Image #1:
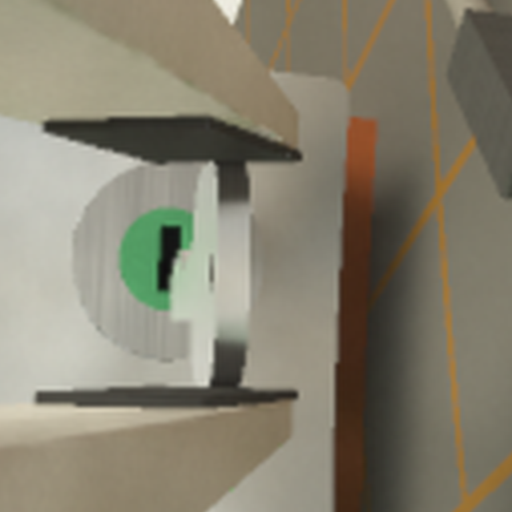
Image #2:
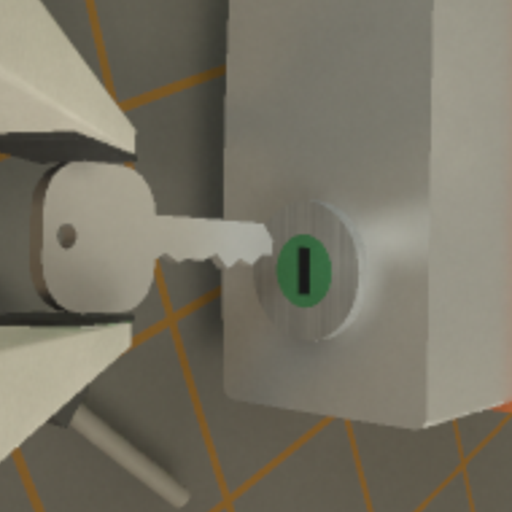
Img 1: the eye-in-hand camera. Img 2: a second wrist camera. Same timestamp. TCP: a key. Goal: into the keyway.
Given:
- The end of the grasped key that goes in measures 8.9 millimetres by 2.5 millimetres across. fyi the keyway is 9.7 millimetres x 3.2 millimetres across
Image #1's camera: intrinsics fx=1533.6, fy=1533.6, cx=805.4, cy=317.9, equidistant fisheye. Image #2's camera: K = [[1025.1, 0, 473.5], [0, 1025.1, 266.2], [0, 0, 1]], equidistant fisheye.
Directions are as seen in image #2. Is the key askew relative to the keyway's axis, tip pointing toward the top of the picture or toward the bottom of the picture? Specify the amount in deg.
down, 3°
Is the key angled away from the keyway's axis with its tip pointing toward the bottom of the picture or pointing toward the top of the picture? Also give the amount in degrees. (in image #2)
down, 3°
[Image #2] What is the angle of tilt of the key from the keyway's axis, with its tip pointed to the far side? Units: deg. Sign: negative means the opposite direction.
3
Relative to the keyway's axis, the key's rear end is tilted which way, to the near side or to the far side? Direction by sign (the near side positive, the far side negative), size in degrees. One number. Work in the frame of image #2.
3
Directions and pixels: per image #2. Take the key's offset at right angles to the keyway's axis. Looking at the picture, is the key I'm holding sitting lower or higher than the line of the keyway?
higher
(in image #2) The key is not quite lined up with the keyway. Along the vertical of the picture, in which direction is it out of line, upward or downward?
Upward
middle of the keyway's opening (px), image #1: (169, 259)
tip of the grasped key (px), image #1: (179, 287)
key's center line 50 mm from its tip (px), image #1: (225, 273)
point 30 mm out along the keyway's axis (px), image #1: (201, 233)
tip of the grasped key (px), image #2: (267, 247)
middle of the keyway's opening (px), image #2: (303, 271)
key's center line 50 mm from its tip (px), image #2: (65, 236)
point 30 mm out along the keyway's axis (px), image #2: (195, 277)
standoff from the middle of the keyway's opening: 10.4 mm
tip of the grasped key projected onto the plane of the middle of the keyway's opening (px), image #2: (302, 246)
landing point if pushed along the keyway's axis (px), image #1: (169, 294)
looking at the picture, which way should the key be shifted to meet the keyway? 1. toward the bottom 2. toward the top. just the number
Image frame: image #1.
2
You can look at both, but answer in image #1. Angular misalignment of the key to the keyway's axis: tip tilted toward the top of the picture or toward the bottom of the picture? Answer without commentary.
up
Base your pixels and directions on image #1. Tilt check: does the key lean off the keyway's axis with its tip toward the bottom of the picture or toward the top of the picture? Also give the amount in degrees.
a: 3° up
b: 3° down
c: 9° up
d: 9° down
a
